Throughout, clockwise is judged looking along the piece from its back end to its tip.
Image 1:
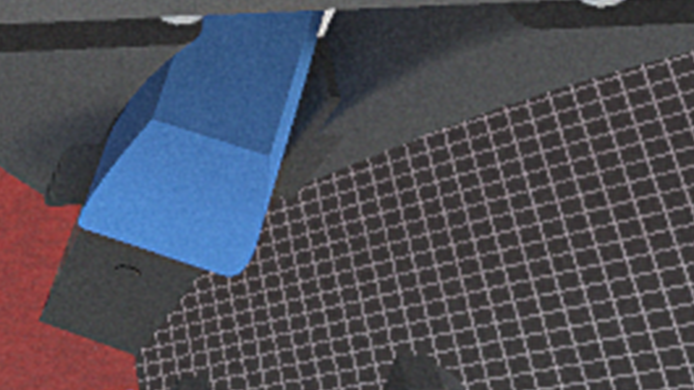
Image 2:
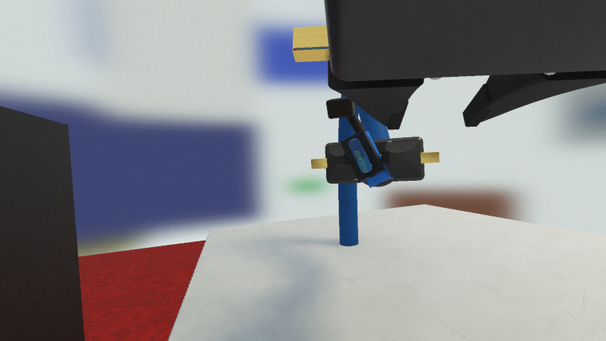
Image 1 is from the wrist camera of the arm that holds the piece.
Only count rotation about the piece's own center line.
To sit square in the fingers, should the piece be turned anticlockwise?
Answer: Yes
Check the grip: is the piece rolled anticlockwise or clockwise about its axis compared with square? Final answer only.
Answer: Clockwise
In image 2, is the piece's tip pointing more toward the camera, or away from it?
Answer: Toward
